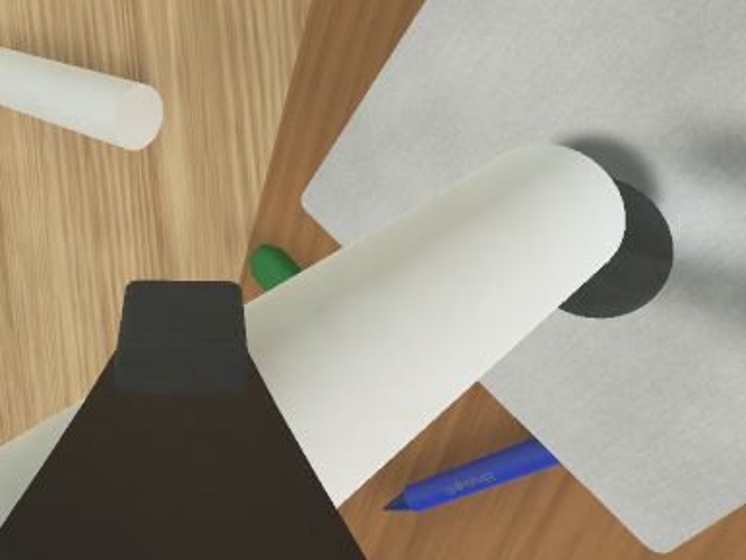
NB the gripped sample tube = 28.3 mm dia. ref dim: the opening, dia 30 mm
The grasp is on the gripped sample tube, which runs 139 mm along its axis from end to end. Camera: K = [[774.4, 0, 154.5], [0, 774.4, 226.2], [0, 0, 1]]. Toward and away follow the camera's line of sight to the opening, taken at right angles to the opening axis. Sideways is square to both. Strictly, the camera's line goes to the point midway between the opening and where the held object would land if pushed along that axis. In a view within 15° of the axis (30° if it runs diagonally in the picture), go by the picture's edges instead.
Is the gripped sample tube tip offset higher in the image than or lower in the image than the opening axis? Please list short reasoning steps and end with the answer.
Tip at (548, 210), opening at (588, 247)
Gap along the axis ≈ 9.3 mm
Pushed straight in, it lands at (566, 204)
Its miss has a component of 48.5 px up in the image
Scale that way ≈ 4.98 px/mm
Offset = 48.5 / 4.98 = 9.7 mm
Final answer: Higher

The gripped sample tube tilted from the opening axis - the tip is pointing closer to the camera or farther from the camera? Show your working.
Tip at (548, 210)
50 mm back along its center line: (414, 308)
If it were straight, that would be at (423, 257)
The difference has a component of 34.4 px farther from the camera
At about 5.54 px/mm, that's 34.4 / 5.54 = 6.2 mm
Its tail end leans asin(6.2 / 50) = 7° that way, so its tip points closer to the camera
Final answer: Closer

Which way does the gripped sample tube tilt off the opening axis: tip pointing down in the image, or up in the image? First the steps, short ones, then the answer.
Tip at (548, 210)
50 mm back along its center line: (414, 308)
If it were straight, that would be at (423, 257)
The difference has a component of 42.5 px down in the image
At about 6.42 px/mm, that's 42.5 / 6.42 = 6.6 mm
Its tail end leans asin(6.6 / 50) = 8° that way, so its tip points up in the image
Final answer: Up
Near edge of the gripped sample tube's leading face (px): (608, 184)
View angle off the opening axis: 21°
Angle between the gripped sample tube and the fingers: 45°
